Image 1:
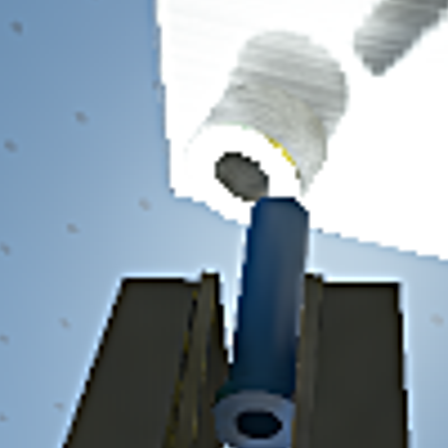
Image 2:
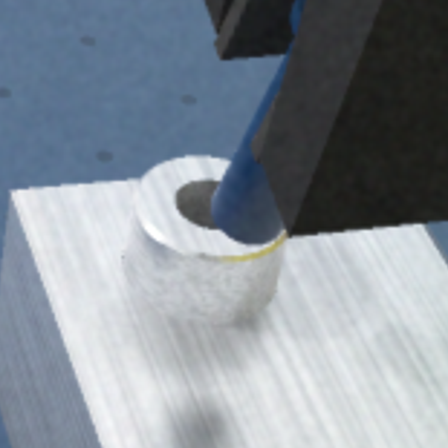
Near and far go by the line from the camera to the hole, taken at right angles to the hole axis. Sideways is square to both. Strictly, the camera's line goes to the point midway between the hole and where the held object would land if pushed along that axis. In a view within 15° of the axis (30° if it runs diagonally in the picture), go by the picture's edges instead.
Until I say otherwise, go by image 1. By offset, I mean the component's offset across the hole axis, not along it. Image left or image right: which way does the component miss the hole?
Image right
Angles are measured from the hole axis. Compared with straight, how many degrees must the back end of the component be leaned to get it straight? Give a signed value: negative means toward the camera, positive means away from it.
+9°
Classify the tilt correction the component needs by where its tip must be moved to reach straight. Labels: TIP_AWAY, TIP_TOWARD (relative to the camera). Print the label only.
TIP_TOWARD
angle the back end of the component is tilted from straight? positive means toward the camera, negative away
+9°
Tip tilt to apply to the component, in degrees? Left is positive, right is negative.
-16°
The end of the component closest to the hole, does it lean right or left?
It leans left.
